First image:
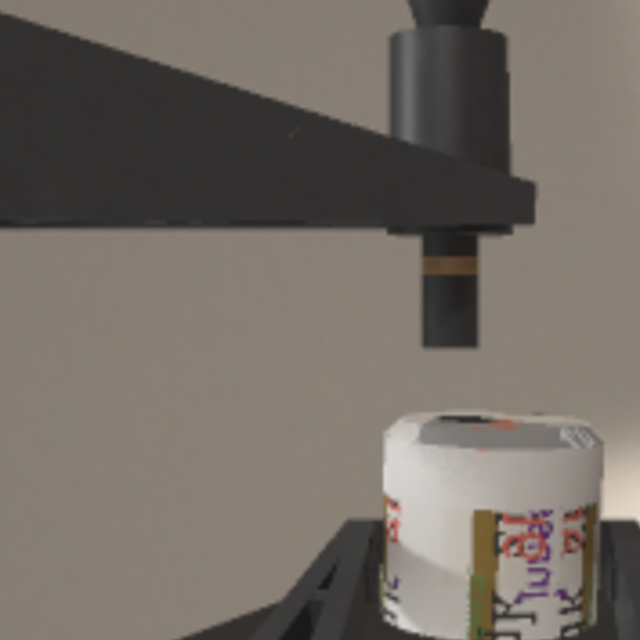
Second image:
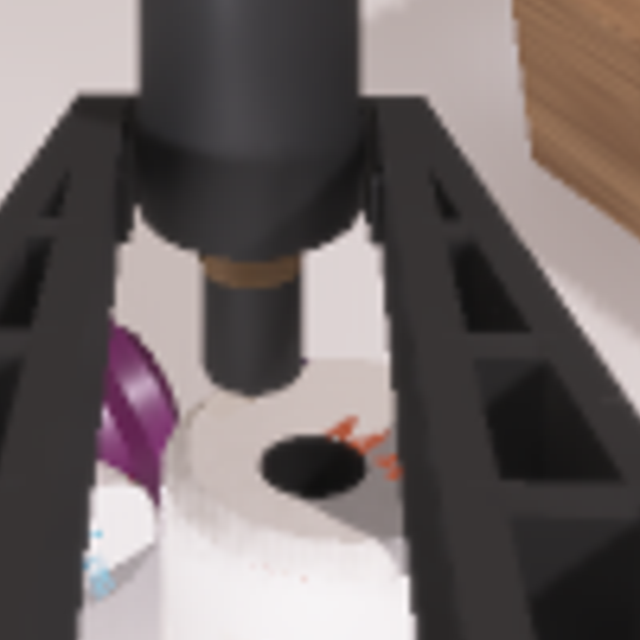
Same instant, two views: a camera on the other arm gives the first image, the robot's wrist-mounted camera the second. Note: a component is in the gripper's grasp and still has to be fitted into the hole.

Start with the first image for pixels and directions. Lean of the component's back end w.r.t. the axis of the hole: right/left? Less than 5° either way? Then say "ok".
ok
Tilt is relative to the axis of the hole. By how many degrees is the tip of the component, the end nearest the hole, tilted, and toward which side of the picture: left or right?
1.9° to the right
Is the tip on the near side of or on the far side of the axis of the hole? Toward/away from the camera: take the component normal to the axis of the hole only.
far side
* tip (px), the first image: [450, 348]
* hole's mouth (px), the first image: [466, 419]
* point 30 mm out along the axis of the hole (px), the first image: [472, 197]
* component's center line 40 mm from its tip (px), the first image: [448, 51]
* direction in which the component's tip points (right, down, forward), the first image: [0.00, 0.99, 0.17]
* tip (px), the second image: [253, 367]
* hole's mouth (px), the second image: [312, 466]
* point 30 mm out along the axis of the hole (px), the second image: [321, 143]
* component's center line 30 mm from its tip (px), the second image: [249, 34]
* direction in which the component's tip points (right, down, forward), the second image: [0.01, 0.89, 0.45]
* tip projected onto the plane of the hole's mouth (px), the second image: [252, 464]
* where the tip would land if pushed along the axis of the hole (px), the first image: [448, 415]
